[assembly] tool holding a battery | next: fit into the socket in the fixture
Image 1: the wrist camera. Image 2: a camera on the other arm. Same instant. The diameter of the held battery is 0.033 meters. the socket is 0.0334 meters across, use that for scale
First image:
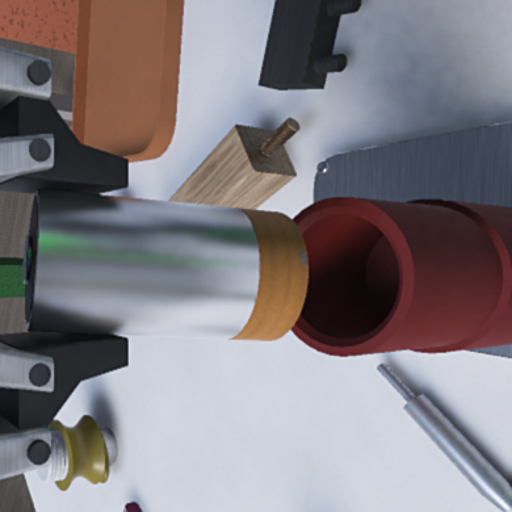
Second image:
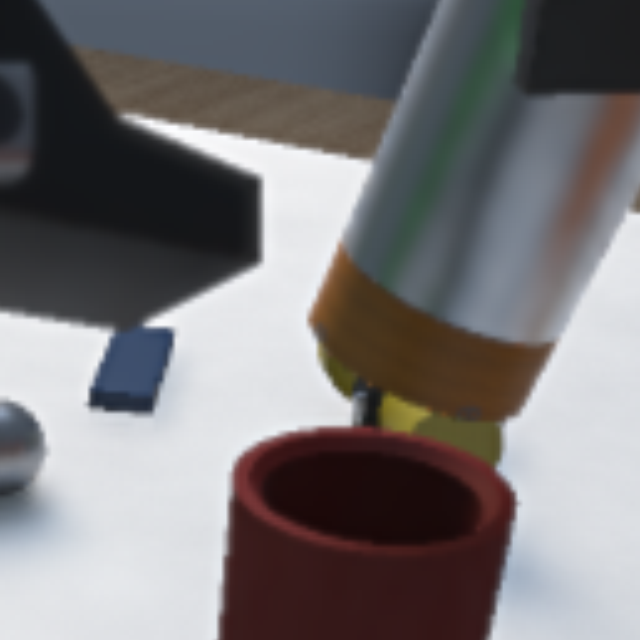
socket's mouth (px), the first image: [332, 276]
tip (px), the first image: [269, 276]
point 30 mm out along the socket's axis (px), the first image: [248, 277]
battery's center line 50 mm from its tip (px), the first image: [76, 262]
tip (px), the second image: [415, 361]
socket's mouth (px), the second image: [373, 485]
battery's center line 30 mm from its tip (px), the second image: [513, 155]
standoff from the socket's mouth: 19.5 mm
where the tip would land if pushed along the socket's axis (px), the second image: [395, 486]
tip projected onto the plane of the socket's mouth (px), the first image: [321, 275]
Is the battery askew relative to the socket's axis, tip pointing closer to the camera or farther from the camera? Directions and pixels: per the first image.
closer
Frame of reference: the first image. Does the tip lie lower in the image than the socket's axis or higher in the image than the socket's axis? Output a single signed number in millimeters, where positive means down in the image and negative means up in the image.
-0.2
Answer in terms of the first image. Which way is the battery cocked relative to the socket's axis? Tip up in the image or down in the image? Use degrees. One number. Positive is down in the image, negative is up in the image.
4.0
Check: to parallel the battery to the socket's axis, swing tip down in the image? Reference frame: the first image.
no
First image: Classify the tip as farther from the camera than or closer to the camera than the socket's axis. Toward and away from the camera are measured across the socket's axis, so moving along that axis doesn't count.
farther
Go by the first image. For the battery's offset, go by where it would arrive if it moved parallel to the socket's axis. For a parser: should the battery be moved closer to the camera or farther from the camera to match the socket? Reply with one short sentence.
It should be moved closer to the camera.
